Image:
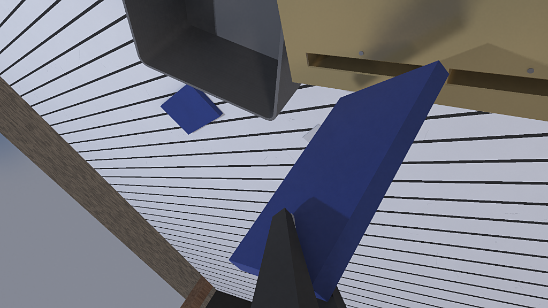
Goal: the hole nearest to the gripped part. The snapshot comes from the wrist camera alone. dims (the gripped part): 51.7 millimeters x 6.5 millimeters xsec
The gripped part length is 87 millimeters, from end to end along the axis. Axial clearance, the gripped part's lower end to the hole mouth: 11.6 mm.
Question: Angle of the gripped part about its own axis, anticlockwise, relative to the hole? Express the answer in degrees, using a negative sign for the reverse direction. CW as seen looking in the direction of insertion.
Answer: +37

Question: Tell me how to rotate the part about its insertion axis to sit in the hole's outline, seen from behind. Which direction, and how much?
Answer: Clockwise, 37 degrees

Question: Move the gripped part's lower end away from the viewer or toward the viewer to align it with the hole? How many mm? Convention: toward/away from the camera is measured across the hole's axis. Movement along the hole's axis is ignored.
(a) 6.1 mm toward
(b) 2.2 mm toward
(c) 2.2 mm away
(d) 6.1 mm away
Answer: d

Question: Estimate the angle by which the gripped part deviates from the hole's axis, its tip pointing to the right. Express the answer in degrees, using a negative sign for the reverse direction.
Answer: +3

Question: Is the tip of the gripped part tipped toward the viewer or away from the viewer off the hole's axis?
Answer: Toward

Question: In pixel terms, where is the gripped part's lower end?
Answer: [387, 87]

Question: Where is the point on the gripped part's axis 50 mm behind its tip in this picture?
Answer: [327, 183]

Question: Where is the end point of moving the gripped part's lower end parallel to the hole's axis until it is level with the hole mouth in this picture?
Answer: [395, 70]

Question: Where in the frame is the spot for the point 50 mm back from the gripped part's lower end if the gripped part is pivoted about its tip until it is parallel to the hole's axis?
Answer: [339, 177]

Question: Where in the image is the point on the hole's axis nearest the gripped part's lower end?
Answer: [352, 82]
